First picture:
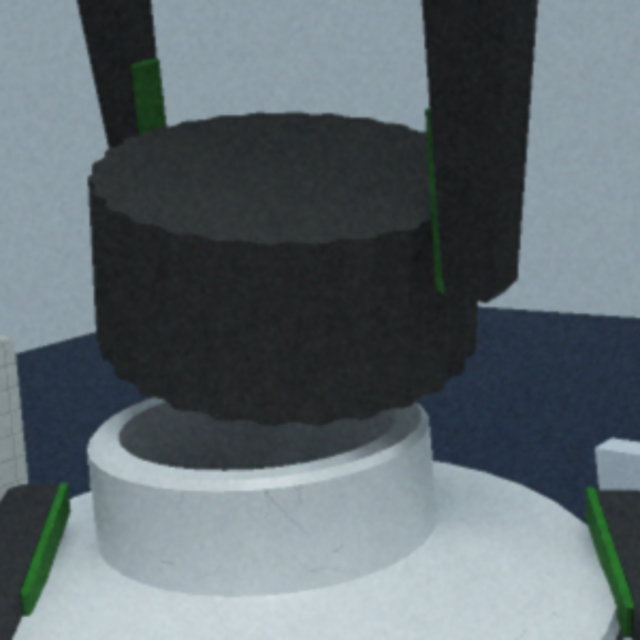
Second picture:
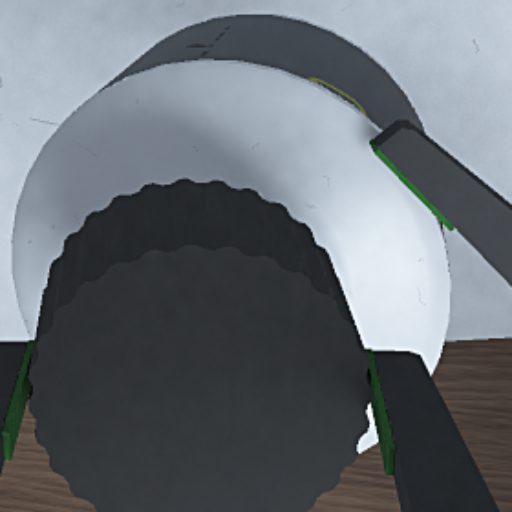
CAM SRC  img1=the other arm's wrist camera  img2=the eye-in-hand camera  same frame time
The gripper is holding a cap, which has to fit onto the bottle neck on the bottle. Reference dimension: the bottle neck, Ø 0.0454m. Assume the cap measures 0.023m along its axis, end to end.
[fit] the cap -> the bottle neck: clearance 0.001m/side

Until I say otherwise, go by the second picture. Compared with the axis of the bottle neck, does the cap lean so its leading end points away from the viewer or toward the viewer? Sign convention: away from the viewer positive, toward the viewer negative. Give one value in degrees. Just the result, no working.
-1
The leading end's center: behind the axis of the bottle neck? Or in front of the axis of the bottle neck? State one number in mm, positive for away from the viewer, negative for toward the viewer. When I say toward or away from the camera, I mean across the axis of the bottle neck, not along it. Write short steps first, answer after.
The second picture: leading end at [191, 317], bottle neck at [200, 321]
The first picture: leading end at [284, 324], bottle neck at [256, 421]
Let g be the gap along the axis, d the offset away from the second picture's camera, and s the offset to the right in the second picture
s ≈ -1.8 mm
In the second picture it looks 0.0 mm out along the axis: 0.46 g + 0.89 d + 0.01 s = 0.0
In the first picture it looks 12.4 mm out along the axis: 0.96 g - 0.11 d - 0.27 s = 12.4
Solving: g = 11.7 mm, d = -6.0 mm
=> -6.0
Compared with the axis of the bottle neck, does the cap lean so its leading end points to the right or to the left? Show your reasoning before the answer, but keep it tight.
Leading end at [191, 317]
20 mm back along its center line: [197, 389]
If it were straight, that would be at [167, 374]
The difference has a component of 34.3 px to the right
At about 6.75 px/mm, that's 34.3 / 6.75 = 5.1 mm
Its tail end leans asin(5.1 / 20) = 15° that way, so its leading end points to the left
=> left
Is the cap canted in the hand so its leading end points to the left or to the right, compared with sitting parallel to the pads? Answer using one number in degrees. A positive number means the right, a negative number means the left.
-4
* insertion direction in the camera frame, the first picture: [0.09, 1.00, 0.02]
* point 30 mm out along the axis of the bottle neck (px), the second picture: [166, 406]
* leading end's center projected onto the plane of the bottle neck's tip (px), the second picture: [203, 289]
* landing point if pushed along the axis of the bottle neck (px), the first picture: [292, 409]
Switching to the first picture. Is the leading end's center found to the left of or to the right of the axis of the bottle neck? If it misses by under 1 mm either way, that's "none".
right
